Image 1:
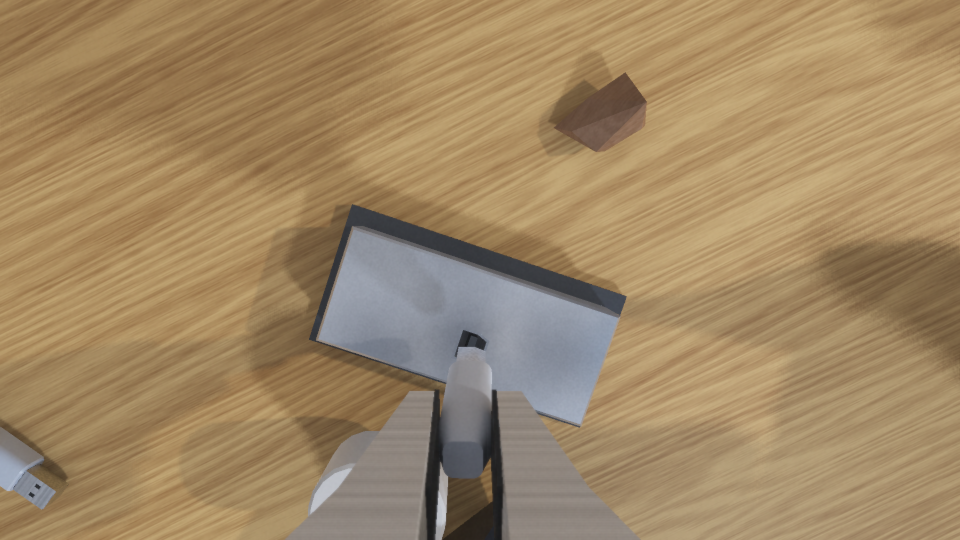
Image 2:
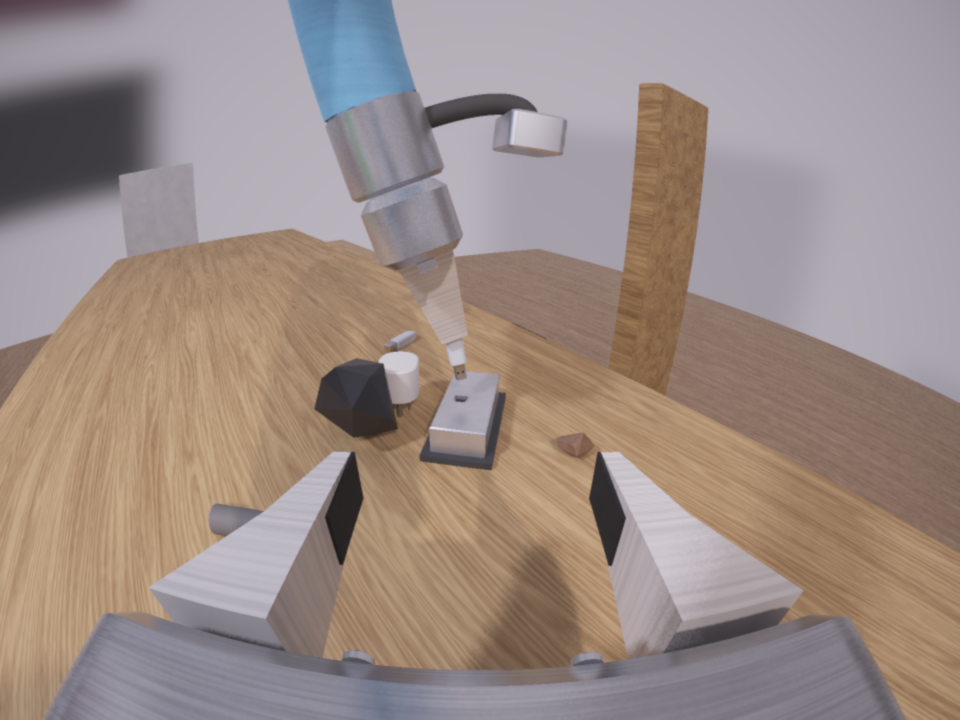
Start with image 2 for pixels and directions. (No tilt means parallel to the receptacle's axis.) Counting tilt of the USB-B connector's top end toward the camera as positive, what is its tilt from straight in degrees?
-2°
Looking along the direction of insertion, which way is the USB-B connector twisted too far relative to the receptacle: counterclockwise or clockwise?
counterclockwise
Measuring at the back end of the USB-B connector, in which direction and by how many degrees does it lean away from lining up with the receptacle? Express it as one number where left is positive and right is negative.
+12°
